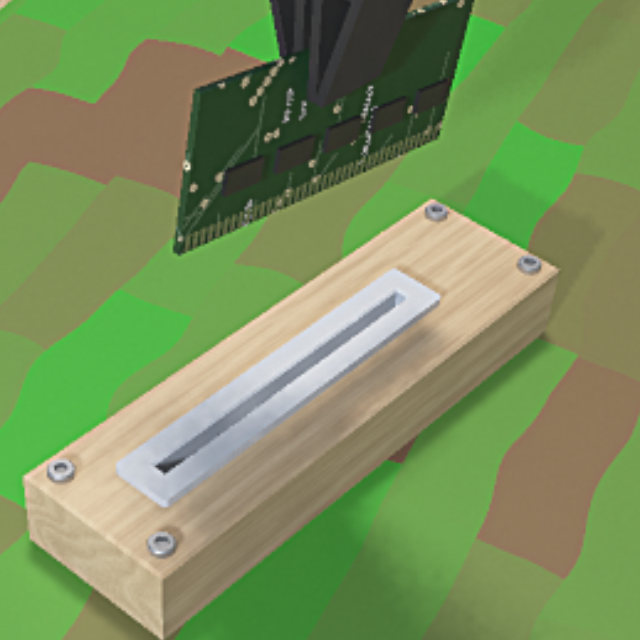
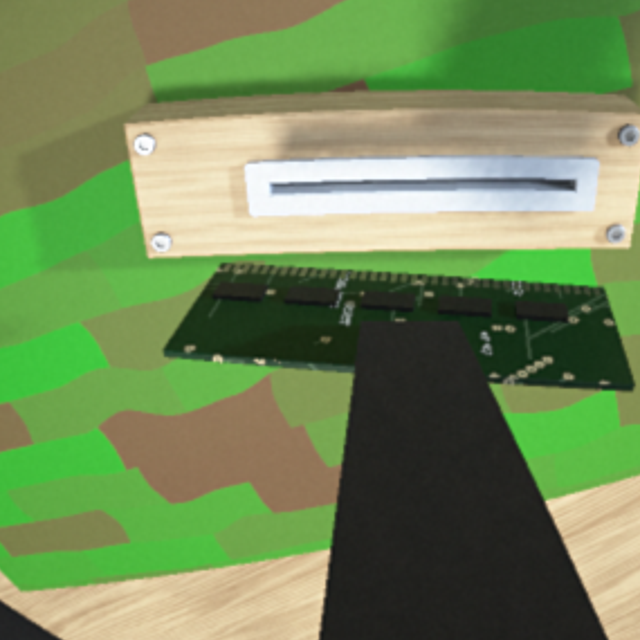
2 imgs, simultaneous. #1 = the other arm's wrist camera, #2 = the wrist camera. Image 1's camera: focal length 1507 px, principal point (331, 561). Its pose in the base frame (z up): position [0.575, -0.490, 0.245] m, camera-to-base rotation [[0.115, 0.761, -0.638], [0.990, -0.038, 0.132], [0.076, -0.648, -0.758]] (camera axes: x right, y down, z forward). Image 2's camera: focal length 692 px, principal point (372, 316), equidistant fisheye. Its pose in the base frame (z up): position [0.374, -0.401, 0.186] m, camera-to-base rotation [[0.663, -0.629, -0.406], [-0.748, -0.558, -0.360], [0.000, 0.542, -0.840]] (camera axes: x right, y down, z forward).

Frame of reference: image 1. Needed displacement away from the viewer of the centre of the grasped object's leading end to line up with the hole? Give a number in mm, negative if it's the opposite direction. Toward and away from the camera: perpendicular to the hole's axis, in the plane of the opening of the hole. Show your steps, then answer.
Image 1: leading end at (315, 191), hole at (288, 375)
Image 2: leading end at (409, 276), hole at (424, 185)
Let g be the gap along the axis, d the offset away from image 1's camera, and s the offset to the right in image 1
s ≈ 2.6 mm
In image 1 it looks 36.5 mm out along the axis: 0.74 g + 0.67 d = 36.5
In image 2 it looks -6.1 mm across the axis (right is positive): -0.88 d - 0.47 s = -6.1
Solving: g = 44.3 mm, d = 5.5 mm
=> -5.5
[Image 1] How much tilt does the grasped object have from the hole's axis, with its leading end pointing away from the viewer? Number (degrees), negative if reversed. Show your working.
If it were straight, the grasped object would be seen about 54° from end-on
It's seen about 59° from end-on
Its tail end leans 59 - 54 = 5° away from the viewer, so its leading end points toward the viewer
=> -5
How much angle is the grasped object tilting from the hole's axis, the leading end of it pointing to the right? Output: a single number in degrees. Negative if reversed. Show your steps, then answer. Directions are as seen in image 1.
Leading end at (315, 191)
10 mm back along its center line: (324, 146)
If it were straight, that would be at (319, 148)
The difference has a component of 5.4 px to the right
At about 5.18 px/mm, that's 5.4 / 5.18 = 1.0 mm
Its tail end leans asin(1.0 / 10) = 6° that way, so its leading end points to the left
=> -6
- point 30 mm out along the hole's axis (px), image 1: (297, 265)
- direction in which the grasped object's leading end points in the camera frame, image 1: [-0.18, 0.69, 0.70]
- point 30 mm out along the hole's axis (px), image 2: (434, 237)
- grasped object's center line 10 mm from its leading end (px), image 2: (405, 301)
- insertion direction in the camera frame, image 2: [0.00, -0.54, 0.84]
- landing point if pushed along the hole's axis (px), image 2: (401, 191)
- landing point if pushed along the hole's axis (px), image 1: (302, 359)
